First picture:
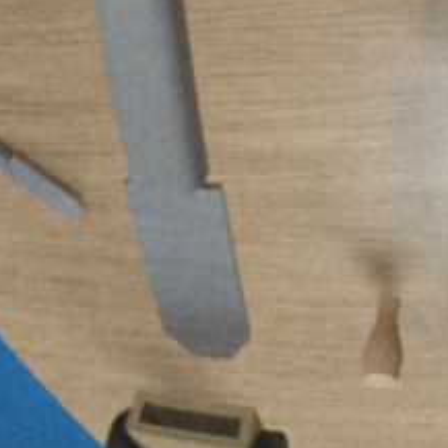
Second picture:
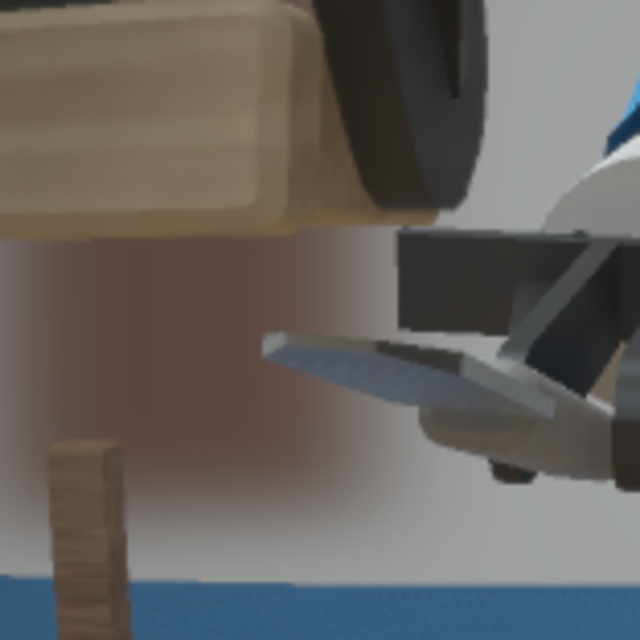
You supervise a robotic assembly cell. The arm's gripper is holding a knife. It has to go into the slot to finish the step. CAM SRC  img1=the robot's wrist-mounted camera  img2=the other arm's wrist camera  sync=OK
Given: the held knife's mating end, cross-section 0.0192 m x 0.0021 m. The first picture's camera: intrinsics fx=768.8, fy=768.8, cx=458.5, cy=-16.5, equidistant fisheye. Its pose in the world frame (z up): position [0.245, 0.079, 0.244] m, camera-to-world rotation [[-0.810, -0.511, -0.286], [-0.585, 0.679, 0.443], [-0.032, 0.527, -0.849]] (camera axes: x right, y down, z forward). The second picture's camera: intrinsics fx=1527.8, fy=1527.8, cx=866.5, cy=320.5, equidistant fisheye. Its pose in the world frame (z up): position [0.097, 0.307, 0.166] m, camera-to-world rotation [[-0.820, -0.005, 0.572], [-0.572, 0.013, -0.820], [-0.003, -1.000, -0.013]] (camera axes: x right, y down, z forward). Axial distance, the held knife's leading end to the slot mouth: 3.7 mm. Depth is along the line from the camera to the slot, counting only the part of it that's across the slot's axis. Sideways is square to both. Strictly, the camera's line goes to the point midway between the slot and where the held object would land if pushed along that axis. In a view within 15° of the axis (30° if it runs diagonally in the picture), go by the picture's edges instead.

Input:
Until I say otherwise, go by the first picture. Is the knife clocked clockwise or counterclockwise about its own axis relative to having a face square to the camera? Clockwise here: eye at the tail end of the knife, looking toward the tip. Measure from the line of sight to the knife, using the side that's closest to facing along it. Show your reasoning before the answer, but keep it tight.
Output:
Across its tip, its midline runs from (196, 354) to (232, 357)
Square to the camera, that would run from (196, 360) to (232, 352)
So it's rolled about 23° clockwise
So: Clockwise
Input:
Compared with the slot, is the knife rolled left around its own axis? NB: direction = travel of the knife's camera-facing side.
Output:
No
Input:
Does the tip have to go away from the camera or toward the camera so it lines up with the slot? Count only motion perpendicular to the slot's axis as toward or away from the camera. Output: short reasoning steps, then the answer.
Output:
The first picture: tip at (214, 356), slot at (189, 419)
The second picture: tip at (329, 342), slot at (278, 161)
Let g be the gap along the axis, d the offset away from the first picture's camera, and s the offset to the right in the first picture
s ≈ 11.6 mm
In the first picture it looks 9.8 mm out along the axis: 0.49 g + 0.87 d - 0.06 s = 9.8
In the second picture it looks 6.9 mm out along the axis: 0.38 g - 0.41 d + 0.83 s = 6.9
Solving: g = 3.6 mm, d = 10.0 mm
So: Toward
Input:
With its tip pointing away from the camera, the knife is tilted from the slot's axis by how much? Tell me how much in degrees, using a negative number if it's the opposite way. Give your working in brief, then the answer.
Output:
Tip at (214, 356)
50 mm back along its center line: (170, 177)
If it were straight, that would be at (153, 212)
The difference has a component of 29.3 px away from the camera
At about 4.02 px/mm, that's 29.3 / 4.02 = 7.3 mm
Its tail end leans asin(7.3 / 50) = 8° that way, so its tip points toward the camera
So: -8
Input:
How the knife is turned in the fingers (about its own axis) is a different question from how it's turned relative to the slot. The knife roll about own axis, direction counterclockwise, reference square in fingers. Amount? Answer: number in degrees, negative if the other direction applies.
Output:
+1
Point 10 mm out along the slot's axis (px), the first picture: (177, 399)
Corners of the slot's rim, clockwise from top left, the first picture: (144, 399), (242, 415), (237, 438), (138, 422)
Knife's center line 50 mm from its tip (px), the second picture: (477, 403)
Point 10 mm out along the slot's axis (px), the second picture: (320, 169)
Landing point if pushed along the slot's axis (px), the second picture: (314, 344)
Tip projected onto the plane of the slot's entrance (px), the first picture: (217, 364)
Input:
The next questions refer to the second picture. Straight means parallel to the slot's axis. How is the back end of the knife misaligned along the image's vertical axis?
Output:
Tilted down
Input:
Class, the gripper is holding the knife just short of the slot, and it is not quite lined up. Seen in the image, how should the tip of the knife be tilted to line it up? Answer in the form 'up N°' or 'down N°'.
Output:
down 11°
